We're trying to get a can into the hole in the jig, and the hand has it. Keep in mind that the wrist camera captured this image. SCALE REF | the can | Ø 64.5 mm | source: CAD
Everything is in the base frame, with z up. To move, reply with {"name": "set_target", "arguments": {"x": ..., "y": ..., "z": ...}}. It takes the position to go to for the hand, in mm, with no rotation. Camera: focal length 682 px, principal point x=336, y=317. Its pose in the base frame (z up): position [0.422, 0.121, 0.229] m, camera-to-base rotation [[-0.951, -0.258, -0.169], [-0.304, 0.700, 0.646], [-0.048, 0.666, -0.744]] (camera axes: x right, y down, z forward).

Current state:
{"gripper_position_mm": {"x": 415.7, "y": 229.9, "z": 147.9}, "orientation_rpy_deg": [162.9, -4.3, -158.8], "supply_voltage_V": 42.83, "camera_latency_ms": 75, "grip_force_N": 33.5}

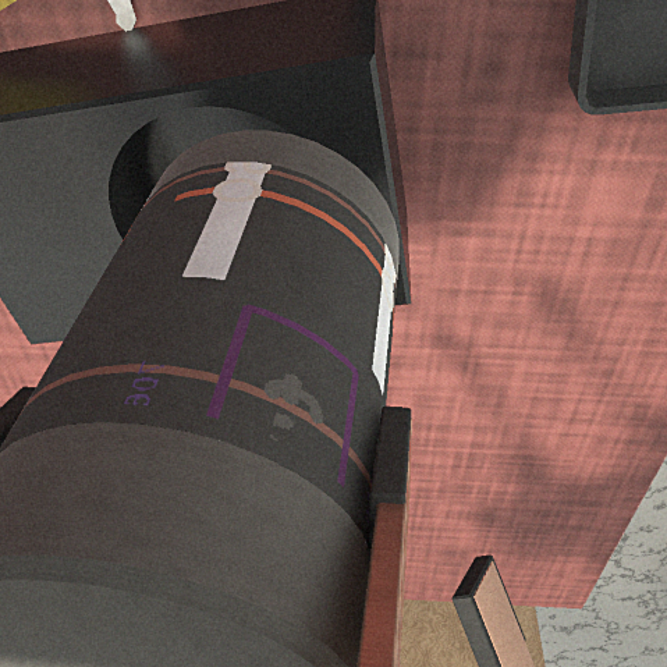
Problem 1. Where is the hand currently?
{"x": 415.7, "y": 229.9, "z": 147.9}

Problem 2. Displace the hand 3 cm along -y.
{"name": "set_target", "arguments": {"x": 415.7, "y": 199.9, "z": 147.9}}
